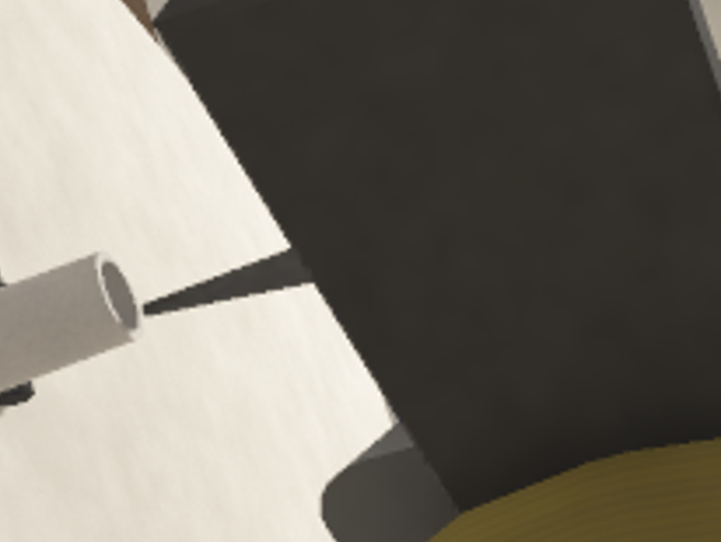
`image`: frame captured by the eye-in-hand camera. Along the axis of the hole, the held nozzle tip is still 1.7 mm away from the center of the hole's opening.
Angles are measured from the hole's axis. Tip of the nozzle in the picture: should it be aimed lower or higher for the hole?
lower
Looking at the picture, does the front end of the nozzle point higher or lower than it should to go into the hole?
higher
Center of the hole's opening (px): (120, 295)
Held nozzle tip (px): (145, 310)
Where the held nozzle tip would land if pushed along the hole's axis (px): (132, 315)
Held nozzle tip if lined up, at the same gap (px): (134, 290)
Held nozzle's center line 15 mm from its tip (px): (253, 279)
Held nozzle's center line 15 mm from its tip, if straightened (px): (260, 266)
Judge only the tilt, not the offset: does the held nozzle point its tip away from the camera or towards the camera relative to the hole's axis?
Away
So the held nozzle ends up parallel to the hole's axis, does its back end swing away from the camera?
Yes
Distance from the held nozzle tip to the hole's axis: 3.2 mm
